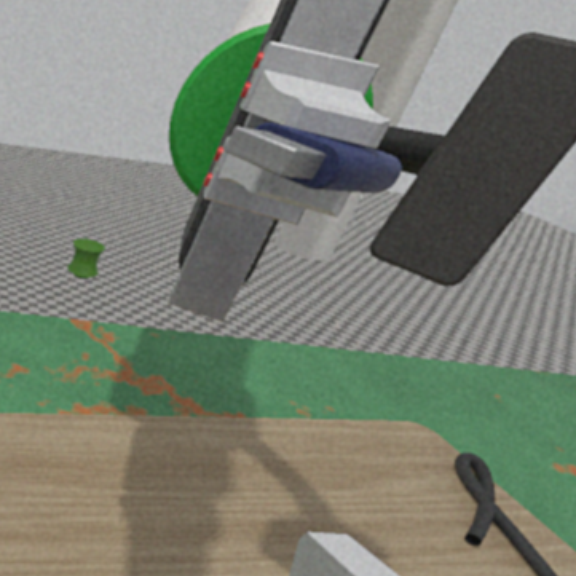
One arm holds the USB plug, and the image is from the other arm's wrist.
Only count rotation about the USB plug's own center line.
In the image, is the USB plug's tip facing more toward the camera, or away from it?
Toward
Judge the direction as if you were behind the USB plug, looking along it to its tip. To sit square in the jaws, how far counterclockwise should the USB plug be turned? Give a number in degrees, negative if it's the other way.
-4
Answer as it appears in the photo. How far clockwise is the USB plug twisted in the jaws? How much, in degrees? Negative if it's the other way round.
4
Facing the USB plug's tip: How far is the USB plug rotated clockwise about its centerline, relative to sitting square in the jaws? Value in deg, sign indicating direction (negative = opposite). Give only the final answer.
4
